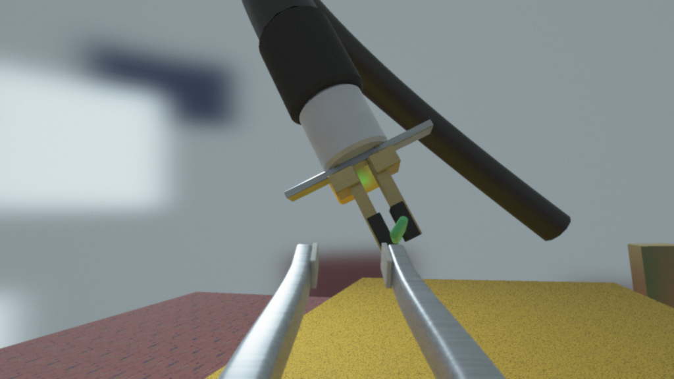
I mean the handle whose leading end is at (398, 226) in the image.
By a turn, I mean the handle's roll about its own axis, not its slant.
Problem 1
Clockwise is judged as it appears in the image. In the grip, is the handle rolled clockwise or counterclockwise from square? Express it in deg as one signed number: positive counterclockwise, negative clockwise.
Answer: 30
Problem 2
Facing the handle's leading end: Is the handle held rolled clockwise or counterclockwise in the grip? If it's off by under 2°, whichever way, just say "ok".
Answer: counterclockwise
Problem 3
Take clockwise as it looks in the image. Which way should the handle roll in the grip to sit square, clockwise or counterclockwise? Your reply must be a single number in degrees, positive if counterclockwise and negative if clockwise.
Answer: -30
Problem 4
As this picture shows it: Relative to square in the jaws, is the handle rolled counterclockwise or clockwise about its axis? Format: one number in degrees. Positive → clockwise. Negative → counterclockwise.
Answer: -30
